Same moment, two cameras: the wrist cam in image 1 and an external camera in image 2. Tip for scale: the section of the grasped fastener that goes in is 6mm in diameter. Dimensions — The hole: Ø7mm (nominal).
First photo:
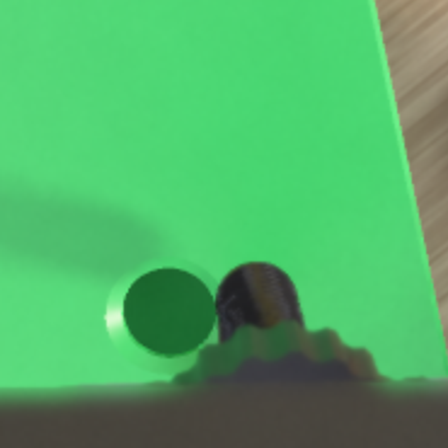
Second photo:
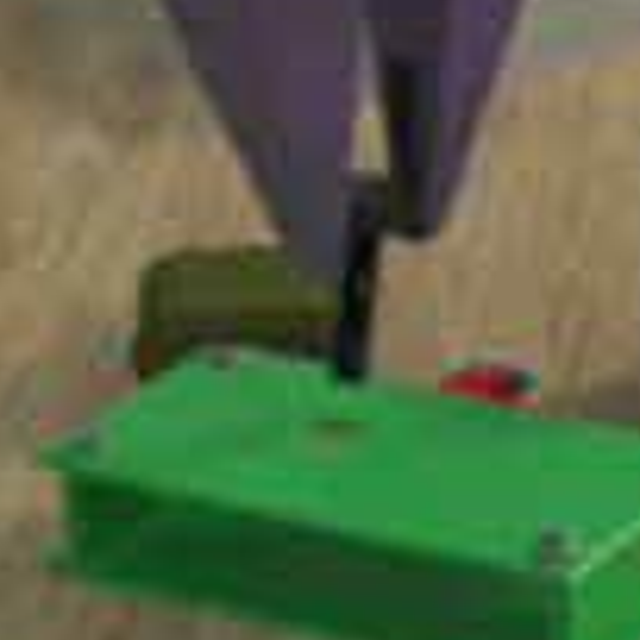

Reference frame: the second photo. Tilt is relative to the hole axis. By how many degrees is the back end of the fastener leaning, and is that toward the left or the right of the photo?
7°, toward the right.
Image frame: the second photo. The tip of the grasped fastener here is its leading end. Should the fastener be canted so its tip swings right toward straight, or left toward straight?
Right
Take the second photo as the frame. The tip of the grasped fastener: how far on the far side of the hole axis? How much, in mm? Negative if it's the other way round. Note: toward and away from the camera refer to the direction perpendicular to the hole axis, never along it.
6.7
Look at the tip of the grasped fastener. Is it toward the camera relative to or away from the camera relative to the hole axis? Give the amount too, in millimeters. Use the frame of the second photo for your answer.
Away, 6.7 mm
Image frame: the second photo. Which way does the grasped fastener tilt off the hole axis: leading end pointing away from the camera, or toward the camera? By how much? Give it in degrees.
Toward, 2°
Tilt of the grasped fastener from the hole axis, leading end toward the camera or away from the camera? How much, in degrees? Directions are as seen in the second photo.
Toward, 2°
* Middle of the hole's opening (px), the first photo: (167, 316)
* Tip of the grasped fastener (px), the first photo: (255, 298)
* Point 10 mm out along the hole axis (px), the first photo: (151, 359)
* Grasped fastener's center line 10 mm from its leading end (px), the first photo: (264, 352)
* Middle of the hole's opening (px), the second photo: (329, 431)
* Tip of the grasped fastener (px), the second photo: (348, 379)
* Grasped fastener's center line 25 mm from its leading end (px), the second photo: (365, 206)
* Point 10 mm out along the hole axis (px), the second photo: (326, 363)
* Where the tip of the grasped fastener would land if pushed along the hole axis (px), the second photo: (349, 411)
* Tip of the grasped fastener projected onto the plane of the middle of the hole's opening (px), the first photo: (259, 280)
